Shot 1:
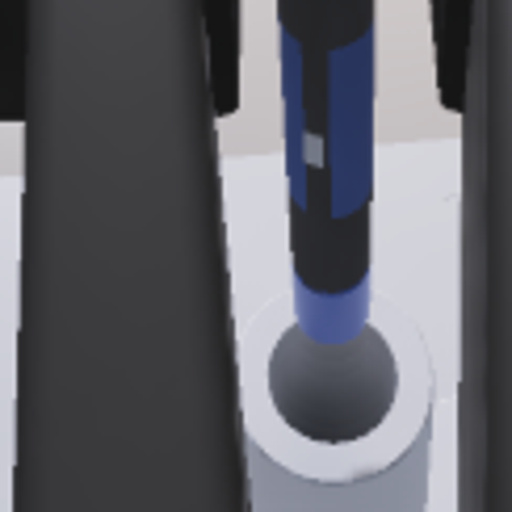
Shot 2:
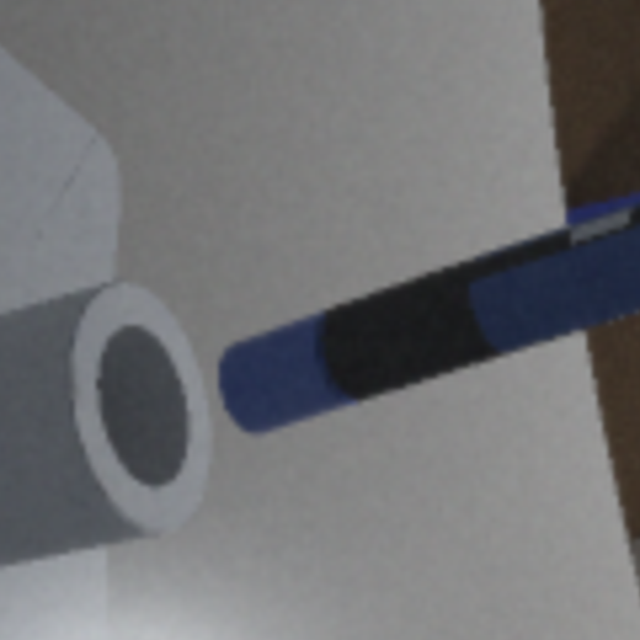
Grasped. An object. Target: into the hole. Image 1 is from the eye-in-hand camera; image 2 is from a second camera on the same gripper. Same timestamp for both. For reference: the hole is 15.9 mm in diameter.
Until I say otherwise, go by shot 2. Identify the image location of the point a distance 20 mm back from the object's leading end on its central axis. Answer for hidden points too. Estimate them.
(392, 338)
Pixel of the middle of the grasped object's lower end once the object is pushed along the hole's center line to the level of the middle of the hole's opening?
(154, 412)
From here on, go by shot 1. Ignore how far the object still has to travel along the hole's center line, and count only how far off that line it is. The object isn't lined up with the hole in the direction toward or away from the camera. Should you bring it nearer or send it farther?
Nearer
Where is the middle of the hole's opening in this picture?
(332, 375)
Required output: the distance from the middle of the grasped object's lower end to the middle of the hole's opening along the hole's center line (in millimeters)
12 mm
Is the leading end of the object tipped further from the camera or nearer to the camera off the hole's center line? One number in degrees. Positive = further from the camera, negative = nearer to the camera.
7
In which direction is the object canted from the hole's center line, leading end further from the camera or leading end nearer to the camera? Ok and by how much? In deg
further, 7°
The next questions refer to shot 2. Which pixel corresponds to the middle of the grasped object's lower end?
(240, 391)
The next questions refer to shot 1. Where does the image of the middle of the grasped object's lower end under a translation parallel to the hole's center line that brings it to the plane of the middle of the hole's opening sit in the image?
(332, 361)
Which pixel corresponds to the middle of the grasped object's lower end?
(331, 308)
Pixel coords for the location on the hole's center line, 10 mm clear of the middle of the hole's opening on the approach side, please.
(332, 329)
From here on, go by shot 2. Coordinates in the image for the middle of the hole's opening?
(144, 405)
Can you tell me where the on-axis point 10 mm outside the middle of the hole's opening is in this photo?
(218, 387)
